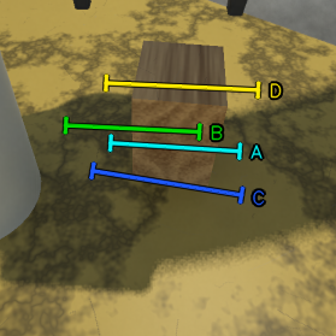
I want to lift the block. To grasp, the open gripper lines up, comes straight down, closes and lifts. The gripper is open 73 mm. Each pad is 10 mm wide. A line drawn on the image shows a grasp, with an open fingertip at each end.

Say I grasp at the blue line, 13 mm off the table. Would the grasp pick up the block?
No.
